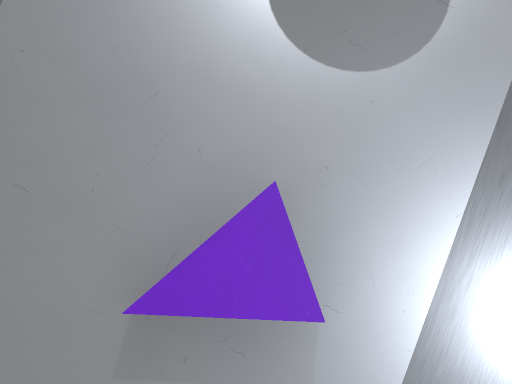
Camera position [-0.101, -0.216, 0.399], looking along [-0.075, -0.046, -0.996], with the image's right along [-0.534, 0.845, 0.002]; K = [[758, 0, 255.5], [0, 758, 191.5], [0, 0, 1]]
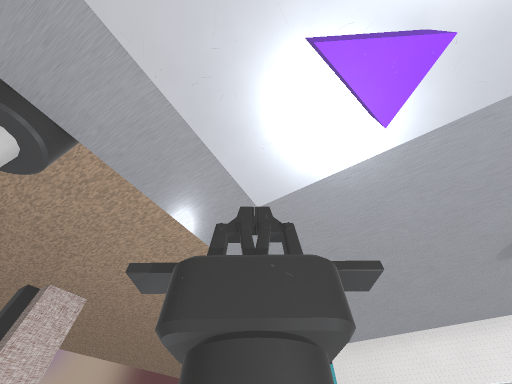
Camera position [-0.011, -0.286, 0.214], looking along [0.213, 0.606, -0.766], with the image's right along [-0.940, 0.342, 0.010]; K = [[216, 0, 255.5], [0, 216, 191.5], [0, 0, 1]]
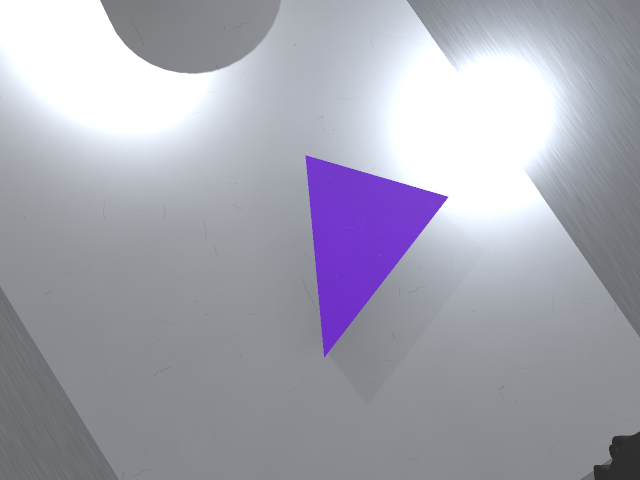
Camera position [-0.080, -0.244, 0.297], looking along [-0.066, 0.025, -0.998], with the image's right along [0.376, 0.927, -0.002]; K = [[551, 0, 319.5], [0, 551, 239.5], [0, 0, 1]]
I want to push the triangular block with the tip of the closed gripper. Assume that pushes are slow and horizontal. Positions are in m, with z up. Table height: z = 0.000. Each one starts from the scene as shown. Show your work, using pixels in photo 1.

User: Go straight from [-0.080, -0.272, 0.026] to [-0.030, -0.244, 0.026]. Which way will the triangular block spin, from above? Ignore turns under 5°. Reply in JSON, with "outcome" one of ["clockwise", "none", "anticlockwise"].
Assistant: Center of mass: [241, 271]
Path: [135, 233] to [128, 351]
Looking along the push, its line passes 0.053 m right of the center of mass.
Pushing on the right turns it counterclockwise.
Answer: {"outcome": "anticlockwise"}

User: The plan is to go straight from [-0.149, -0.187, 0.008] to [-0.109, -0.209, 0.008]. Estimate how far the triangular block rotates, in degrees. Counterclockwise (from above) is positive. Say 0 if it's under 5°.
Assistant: Center of mass: [241, 271]
Path: [352, 210] to [275, 253]
Looking along the push, its line passes 0.001 m left of the center of mass.
That leaves almost no lever to turn it.
Answer: 0

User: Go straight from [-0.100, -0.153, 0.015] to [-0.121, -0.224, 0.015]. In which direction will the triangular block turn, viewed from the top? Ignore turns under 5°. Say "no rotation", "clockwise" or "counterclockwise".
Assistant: Center of mass: [241, 271]
Path: [360, 328] to [263, 215]
Looking along the push, its line passes 0.027 m right of the center of mass.
Pushing on the right turns it counterclockwise.
Answer: counterclockwise

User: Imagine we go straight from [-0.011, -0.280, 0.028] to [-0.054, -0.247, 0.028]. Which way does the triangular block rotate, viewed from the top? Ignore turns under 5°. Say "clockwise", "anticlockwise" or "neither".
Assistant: Center of mass: [241, 271]
Path: [43, 344] to [149, 305]
The line of the push goes through the center of mass.
That leaves almost no lever to turn it.
Answer: neither
